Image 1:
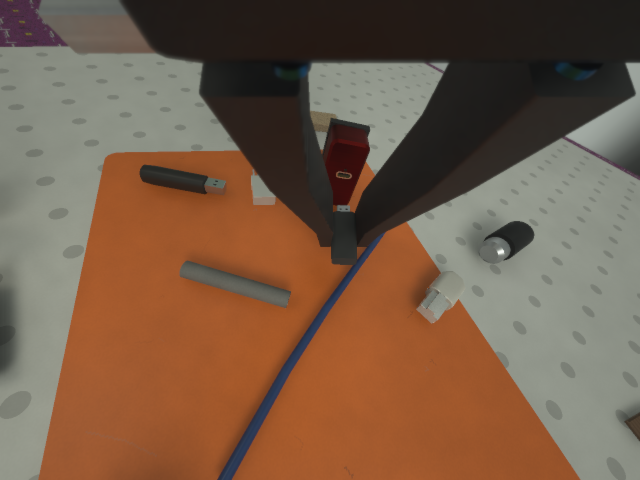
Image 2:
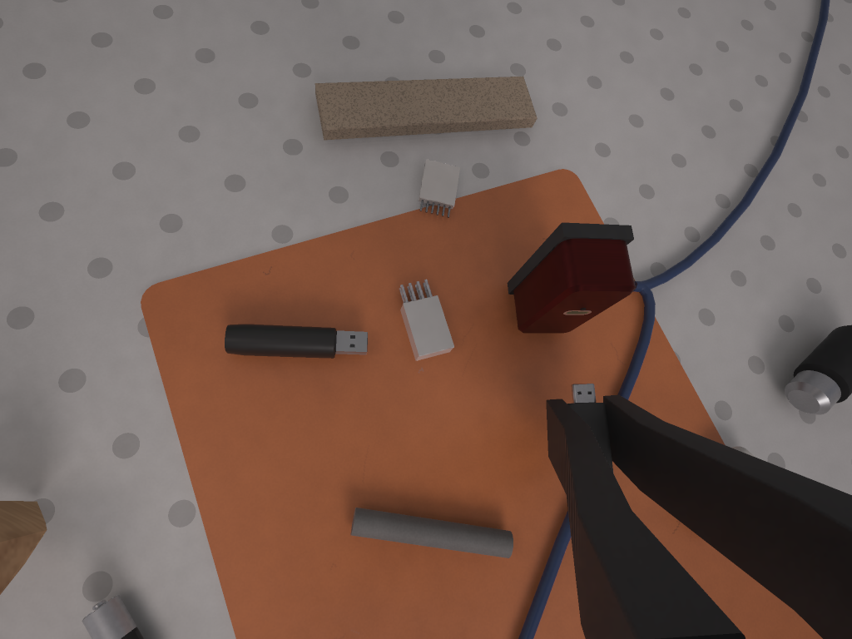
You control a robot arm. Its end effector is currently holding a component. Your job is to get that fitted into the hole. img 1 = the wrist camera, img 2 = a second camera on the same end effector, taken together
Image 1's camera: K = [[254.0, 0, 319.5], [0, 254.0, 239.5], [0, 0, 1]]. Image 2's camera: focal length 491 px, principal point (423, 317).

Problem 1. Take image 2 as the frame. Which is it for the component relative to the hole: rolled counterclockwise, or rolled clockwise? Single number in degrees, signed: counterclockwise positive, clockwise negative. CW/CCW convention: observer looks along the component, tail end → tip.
11.7

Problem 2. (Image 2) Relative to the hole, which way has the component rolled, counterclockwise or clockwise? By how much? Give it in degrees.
Counterclockwise, 11.7°

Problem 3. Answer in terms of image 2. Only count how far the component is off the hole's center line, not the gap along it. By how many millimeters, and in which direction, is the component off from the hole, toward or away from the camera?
2.4 mm away from the camera

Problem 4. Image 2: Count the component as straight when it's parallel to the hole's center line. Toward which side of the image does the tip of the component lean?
Right

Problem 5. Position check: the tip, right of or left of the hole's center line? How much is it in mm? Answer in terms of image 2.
Left, 2.2 mm

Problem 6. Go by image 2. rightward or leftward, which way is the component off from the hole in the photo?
leftward

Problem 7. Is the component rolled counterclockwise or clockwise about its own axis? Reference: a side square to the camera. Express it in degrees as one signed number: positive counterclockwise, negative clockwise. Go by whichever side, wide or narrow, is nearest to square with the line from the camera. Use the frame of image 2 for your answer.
-16.8
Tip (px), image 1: (343, 206)
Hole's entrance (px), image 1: (343, 175)
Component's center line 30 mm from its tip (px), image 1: (343, 247)
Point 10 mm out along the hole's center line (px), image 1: (344, 185)
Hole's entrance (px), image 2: (577, 312)
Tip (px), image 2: (582, 384)
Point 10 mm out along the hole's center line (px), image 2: (581, 338)
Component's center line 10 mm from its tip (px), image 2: (585, 411)
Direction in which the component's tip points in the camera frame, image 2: [-0.02, -0.97, 0.24]
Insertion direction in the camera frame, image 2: [-0.06, -0.95, 0.31]
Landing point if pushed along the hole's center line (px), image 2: (571, 315)
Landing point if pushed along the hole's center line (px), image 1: (341, 178)

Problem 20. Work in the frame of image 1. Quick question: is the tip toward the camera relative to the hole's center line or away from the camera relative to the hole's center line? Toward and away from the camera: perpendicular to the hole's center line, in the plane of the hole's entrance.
Away
